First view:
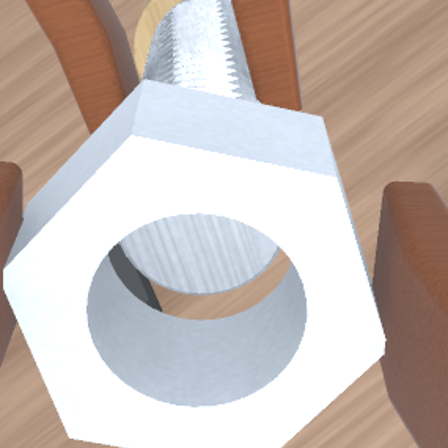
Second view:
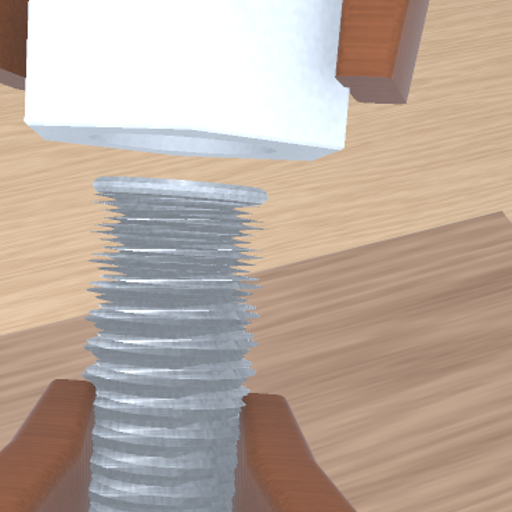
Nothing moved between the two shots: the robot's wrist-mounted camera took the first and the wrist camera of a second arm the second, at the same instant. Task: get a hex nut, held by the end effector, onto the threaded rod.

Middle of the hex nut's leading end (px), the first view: (201,236)
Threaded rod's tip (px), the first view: (201,220)
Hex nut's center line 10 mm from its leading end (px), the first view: (199,279)
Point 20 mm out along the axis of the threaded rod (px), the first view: (196,308)
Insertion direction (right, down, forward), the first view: [-0.04, -0.37, 0.93]
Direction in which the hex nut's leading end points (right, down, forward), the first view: [-0.04, -0.37, 0.93]
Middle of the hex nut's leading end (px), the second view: (182,144)
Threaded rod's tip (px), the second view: (181,183)
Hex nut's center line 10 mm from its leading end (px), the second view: (188,49)
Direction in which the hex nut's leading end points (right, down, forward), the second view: [-0.07, 0.98, 0.17]
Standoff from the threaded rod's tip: 0.42 cm
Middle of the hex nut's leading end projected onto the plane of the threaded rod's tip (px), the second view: (180,183)
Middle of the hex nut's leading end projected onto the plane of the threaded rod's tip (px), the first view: (202,220)
